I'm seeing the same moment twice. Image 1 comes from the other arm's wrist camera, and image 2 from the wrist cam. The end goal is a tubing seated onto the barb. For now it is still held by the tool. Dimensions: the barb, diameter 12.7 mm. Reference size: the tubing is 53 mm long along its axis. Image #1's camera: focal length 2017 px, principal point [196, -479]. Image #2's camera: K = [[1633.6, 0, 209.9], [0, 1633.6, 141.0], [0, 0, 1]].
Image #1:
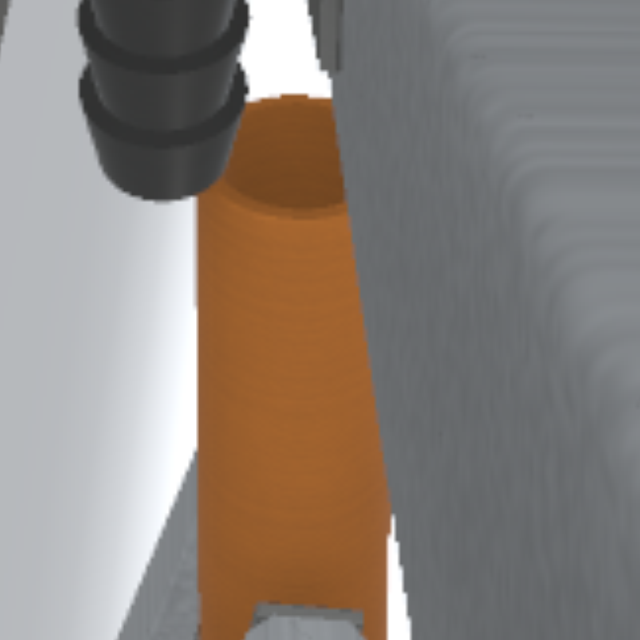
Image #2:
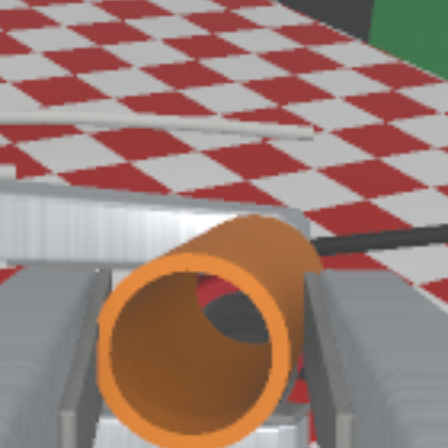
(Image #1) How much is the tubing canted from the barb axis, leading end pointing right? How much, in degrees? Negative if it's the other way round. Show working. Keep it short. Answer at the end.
Leading end at [299, 154]
30 mm back along its center line: [294, 459]
If it were straight, that would be at [288, 423]
The difference has a component of 5.4 px right
At about 12.12 px/mm, that's 5.4 / 12.12 = 0.4 mm
Its tail end leans asin(0.4 / 30) = 1° that way, so its leading end points left
Answer: -1
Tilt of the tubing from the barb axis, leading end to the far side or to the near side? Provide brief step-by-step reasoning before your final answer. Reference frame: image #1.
Leading end at [299, 154]
30 mm back along its center line: [294, 459]
If it were straight, that would be at [288, 423]
The difference has a component of 38.1 px to the near side
At about 10.3 px/mm, that's 38.1 / 10.3 = 3.7 mm
Its tail end leans asin(3.7 / 30) = 7° that way, so its leading end points to the far side
Answer: Far side
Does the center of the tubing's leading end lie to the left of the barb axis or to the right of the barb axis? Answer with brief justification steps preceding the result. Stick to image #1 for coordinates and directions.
Leading end at [299, 154], barb at [163, 153]
Gap along the axis ≈ 1.1 mm
Pushed straight on, it lands at [299, 143]
Its miss has a component of 135.6 px right
Scale that way ≈ 13.11 px/mm
Offset = 135.6 / 13.11 = 10.3 mm
Answer: Right
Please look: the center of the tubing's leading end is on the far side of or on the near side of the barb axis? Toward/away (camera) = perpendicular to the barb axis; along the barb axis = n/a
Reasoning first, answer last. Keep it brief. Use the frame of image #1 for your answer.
Leading end at [299, 154], barb at [163, 153]
Gap along the axis ≈ 1.1 mm
Pushed straight on, it lands at [299, 143]
Its miss has a component of 13.3 px to the far side
Scale that way ≈ 9.44 px/mm
Offset = 13.3 / 9.44 = 1.4 mm
Answer: Far side
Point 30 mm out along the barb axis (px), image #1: [164, 425]
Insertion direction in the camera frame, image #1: [0.01, -0.90, -0.45]
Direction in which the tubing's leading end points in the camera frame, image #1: [-0.01, -0.94, -0.33]
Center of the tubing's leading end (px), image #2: [254, 285]
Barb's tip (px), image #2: [244, 376]
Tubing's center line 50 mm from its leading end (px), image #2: [195, 347]
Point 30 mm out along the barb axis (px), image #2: [251, 430]
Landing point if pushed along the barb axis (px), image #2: [254, 284]
